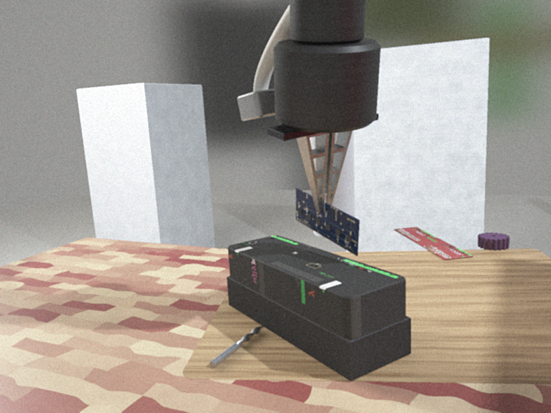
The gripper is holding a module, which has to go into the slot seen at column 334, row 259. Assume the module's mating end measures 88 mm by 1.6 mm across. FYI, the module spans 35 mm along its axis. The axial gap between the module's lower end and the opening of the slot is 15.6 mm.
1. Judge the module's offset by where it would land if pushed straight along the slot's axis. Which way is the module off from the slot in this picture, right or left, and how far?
Left, 8.6 mm
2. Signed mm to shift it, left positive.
-8.6 mm
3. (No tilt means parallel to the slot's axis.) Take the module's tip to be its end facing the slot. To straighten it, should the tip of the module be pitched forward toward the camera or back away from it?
The tip should be pitched forward toward the camera.
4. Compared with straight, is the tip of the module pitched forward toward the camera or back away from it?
The tip is pitched back away from the camera.
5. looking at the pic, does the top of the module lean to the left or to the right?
right
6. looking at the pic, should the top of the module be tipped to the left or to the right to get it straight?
left
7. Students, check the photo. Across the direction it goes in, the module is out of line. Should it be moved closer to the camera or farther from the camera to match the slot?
Closer
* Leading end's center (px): (324, 236)
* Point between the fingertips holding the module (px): (323, 210)
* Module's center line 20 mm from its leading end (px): (325, 217)
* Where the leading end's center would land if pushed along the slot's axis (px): (325, 252)
